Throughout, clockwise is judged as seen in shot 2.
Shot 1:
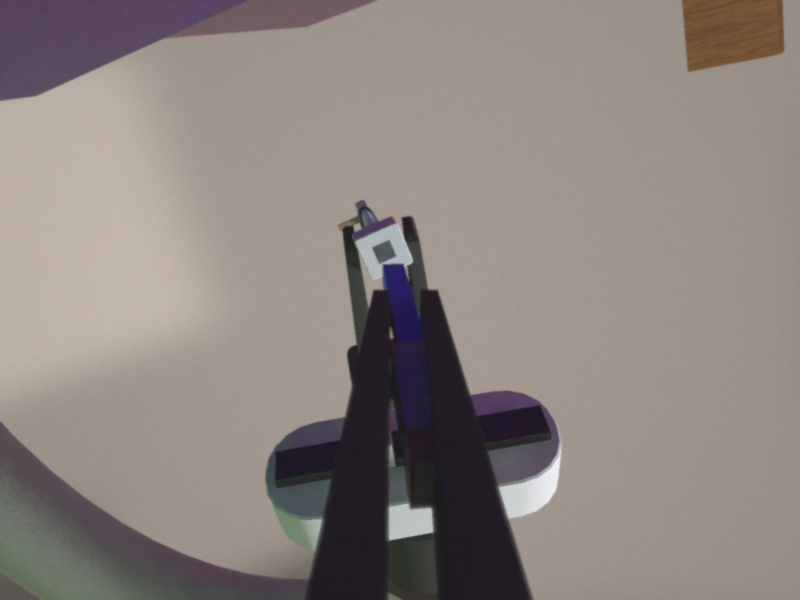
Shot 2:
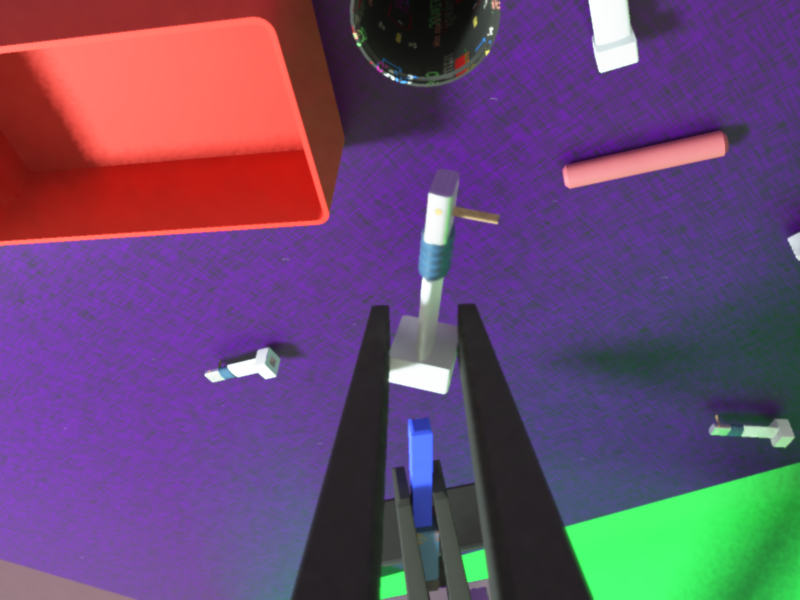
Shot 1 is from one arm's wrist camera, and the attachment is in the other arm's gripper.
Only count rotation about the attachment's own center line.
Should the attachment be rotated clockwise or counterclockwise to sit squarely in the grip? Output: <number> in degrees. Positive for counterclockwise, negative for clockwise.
14
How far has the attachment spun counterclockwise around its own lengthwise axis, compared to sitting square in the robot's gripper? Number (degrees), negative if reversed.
-14
